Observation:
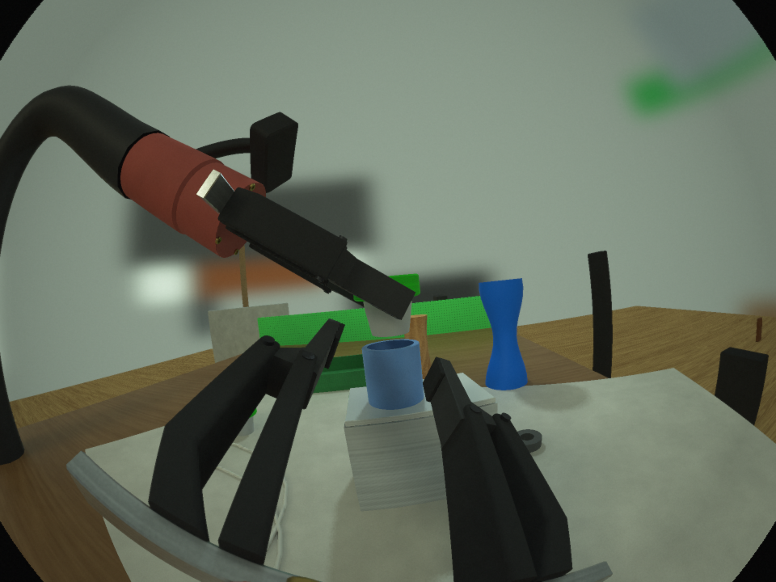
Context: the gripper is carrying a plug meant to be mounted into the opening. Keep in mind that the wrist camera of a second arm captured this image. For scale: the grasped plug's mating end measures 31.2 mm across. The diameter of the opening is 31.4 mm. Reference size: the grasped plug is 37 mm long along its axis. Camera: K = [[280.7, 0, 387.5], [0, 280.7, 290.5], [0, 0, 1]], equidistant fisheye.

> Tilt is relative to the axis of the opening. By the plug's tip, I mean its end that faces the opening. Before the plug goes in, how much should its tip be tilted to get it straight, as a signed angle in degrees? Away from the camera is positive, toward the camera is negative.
-3°

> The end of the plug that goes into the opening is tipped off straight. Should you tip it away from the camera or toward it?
toward

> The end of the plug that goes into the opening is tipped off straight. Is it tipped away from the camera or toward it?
away
